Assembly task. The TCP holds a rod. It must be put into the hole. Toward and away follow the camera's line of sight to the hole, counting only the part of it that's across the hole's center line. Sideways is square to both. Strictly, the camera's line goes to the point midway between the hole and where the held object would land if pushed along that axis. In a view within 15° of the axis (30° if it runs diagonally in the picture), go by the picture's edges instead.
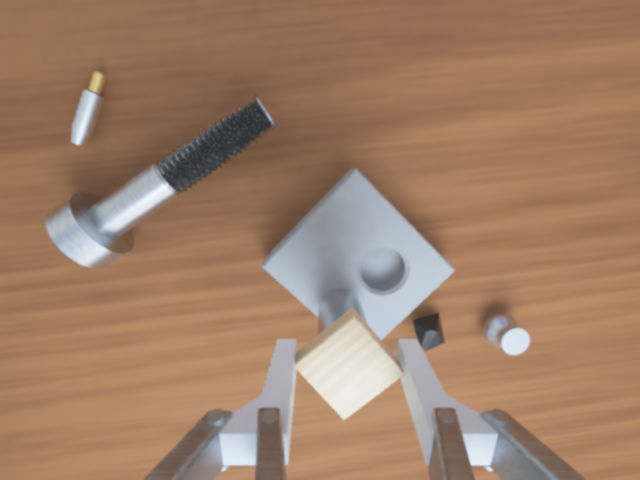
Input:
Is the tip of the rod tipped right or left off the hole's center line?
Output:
Right
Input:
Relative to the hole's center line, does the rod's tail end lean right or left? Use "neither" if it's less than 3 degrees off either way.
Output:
neither
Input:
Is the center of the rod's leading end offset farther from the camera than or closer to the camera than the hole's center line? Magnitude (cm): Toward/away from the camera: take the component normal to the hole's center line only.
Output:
Farther, 0.60 cm
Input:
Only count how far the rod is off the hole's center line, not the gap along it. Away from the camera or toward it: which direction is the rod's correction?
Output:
Toward the camera.
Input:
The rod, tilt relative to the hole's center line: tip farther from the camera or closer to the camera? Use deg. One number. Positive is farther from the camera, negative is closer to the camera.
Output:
3
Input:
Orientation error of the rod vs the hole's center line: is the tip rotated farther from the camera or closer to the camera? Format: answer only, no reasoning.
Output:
Farther
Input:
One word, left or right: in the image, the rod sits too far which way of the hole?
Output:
left
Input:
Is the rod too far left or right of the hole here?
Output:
left
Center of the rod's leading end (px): [339, 309]
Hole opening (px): [383, 270]
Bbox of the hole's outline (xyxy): [361, 248, 406, 291]
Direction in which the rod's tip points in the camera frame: [0.00, -0.17, 0.99]
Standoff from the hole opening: 0.67 cm
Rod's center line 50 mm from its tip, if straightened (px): [353, 359]
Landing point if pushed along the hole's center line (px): [338, 304]
